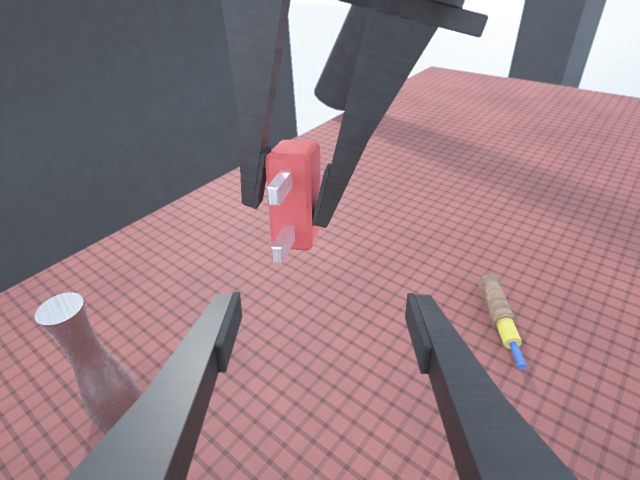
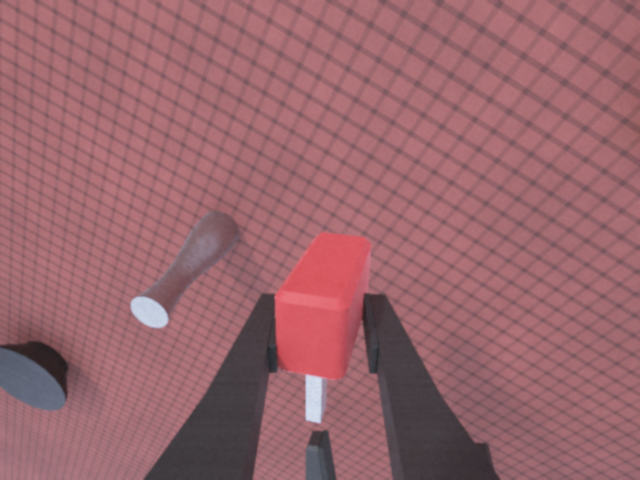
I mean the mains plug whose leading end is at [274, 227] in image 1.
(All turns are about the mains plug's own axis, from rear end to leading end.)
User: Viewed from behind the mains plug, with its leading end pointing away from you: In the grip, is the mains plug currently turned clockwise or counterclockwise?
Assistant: clockwise
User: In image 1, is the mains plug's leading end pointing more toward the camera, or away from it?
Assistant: toward
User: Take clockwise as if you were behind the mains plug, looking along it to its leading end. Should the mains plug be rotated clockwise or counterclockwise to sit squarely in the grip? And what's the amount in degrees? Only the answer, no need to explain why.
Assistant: 14 deg counterclockwise
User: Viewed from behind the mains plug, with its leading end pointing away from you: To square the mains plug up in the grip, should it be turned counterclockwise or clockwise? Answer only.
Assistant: counterclockwise
